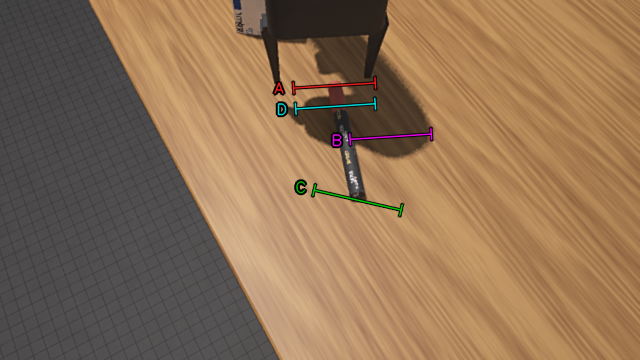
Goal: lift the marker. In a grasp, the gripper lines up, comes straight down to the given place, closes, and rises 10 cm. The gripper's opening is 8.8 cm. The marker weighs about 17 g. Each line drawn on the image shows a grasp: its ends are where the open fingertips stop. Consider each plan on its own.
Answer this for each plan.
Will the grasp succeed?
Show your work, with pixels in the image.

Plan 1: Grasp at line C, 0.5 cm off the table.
Open fingertips: (314, 190) and (401, 210)
Way in: clear.
The fingers overlap it by 1.1 cm from their tips.
They only catch its edge, so the first finger pushes it aside.
Answer: No.

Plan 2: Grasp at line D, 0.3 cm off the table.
Open fingertips: (295, 108) and (375, 103)
Way in: clear.
The fingers overlap it by 1.3 cm from their tips.
Width at the pads: 1.6 cm
Once gripped, the pads press on it head-on.
Weight: about 17 g
Center of mass: (345, 136), 4.4 cm horizontally from the middle of where it's gripped
The pads can hold that.
Answer: Yes.
